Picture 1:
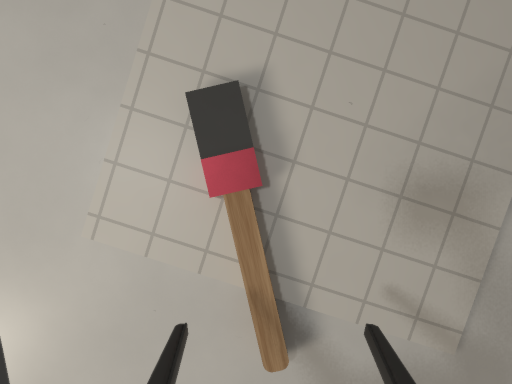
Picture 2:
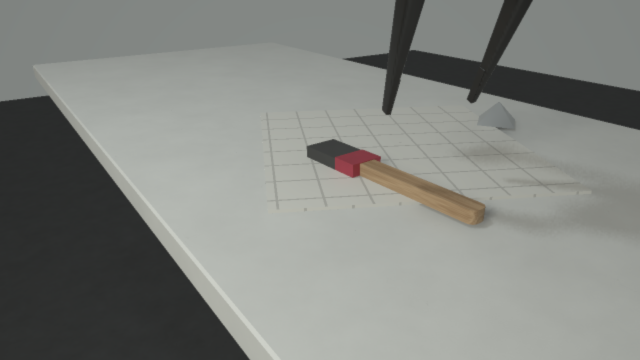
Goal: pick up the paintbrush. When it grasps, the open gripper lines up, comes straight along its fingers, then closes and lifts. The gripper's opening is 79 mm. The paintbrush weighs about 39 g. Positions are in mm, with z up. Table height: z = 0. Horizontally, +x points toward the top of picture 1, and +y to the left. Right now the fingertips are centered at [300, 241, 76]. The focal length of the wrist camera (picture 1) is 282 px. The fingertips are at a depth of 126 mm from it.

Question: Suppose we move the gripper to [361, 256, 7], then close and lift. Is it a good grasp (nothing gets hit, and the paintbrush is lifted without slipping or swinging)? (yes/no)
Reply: yes

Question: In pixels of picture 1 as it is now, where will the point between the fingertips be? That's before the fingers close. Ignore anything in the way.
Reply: [246, 188]

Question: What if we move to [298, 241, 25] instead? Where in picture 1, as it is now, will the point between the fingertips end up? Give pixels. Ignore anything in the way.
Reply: [270, 288]

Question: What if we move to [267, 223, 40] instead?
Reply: [302, 350]

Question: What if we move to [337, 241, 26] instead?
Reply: [270, 227]
